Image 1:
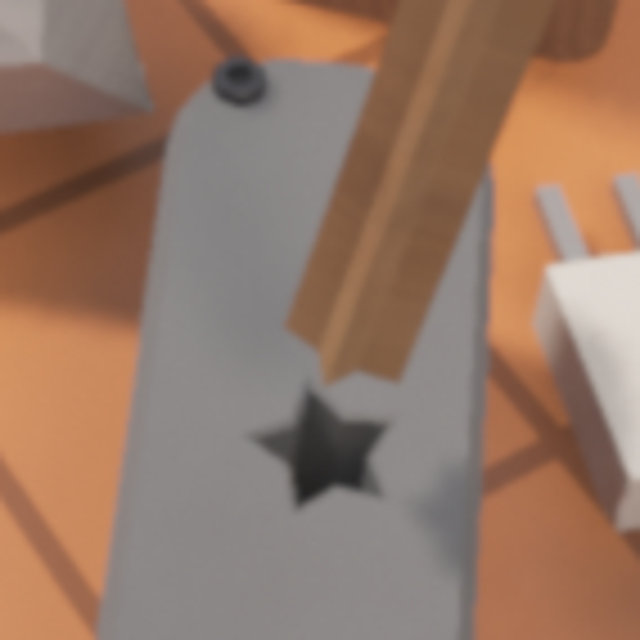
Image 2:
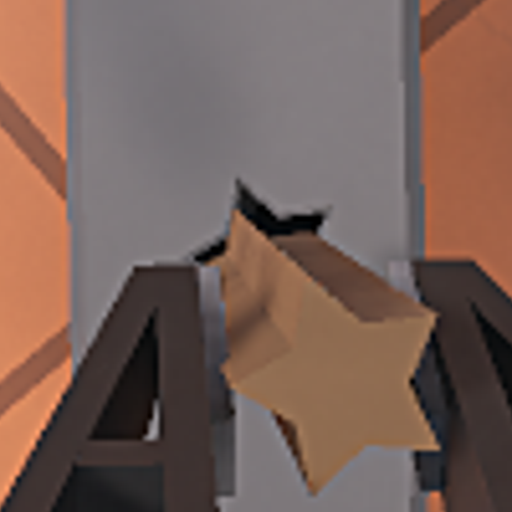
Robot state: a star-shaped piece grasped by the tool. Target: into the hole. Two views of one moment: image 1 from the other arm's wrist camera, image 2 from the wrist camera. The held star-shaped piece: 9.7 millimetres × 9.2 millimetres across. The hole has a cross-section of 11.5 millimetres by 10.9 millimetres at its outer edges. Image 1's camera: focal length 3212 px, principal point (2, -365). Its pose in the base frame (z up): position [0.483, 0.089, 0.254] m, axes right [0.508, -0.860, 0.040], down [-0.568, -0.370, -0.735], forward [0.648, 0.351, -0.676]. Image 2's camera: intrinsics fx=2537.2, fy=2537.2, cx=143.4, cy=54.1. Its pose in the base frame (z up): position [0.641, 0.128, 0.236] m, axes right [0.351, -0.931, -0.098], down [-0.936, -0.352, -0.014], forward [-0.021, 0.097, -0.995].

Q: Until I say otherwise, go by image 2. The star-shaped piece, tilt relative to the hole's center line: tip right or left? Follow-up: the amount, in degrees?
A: left, 6 degrees
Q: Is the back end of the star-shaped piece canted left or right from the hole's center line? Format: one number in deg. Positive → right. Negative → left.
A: +6
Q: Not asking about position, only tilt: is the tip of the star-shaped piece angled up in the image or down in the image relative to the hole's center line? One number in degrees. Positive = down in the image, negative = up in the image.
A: 0
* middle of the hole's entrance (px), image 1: (327, 447)
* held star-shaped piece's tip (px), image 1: (348, 340)
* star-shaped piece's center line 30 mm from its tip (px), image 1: (440, 99)
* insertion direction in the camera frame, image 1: [-0.04, 0.74, 0.68]
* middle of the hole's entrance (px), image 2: (266, 257)
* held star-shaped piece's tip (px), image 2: (257, 273)
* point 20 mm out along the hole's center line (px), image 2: (252, 275)
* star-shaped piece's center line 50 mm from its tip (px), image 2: (304, 332)
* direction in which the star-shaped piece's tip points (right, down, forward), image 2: [-0.01, 0.02, 1.00]
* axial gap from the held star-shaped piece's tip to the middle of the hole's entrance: 15.0 mm
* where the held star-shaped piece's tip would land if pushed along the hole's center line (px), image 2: (267, 260)
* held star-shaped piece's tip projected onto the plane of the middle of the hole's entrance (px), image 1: (327, 449)
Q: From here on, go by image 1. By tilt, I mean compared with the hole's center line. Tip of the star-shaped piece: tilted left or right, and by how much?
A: Left by 6°
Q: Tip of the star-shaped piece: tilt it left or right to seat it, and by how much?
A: Right by 6°
